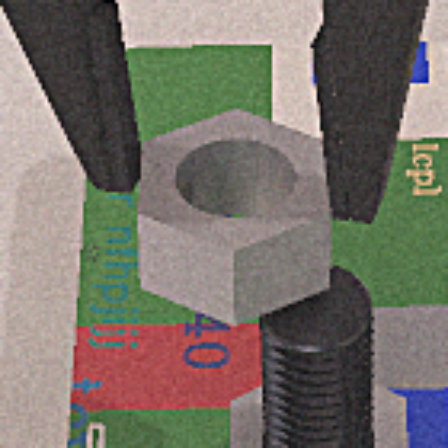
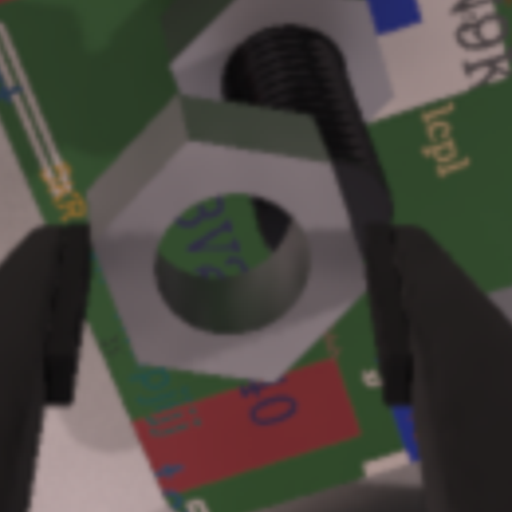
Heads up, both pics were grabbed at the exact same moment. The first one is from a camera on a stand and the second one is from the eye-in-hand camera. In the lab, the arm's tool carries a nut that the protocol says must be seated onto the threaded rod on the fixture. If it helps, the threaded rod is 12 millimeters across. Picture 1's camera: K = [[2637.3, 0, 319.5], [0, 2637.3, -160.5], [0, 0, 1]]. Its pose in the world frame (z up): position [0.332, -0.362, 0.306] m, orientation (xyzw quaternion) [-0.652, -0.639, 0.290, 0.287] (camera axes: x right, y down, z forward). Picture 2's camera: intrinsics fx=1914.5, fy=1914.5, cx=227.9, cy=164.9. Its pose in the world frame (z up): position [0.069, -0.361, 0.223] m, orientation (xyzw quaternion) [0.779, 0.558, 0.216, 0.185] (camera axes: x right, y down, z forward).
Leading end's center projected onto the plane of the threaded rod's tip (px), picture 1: [236, 264]
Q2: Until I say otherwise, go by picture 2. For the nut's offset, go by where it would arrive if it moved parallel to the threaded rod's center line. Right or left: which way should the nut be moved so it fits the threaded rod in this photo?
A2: right
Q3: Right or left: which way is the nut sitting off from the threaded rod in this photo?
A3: left
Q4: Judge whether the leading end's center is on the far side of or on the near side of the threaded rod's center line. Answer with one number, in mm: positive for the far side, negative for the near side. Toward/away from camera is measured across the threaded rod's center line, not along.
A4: -5
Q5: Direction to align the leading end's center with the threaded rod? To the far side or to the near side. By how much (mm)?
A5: Far side, 5 mm
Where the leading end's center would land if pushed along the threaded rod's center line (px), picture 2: [216, 199]
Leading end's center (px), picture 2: [219, 210]
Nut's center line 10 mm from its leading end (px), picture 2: [232, 264]
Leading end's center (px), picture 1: [235, 253]
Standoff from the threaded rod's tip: 2 mm
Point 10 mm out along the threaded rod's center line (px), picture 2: [349, 288]
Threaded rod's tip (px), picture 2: [327, 219]
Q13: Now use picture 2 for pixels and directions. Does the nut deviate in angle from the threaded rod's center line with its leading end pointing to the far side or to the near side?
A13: Far side
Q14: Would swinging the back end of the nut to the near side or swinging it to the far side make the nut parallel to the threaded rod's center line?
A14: Far side
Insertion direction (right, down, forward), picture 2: [-0.13, -0.53, 0.84]
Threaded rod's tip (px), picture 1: [316, 304]
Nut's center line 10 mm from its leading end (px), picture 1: [235, 178]
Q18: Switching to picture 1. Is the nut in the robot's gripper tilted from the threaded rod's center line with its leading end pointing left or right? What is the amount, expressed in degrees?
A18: Left, 1.5°
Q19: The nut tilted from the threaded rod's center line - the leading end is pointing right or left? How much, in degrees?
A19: Left, 1.5°
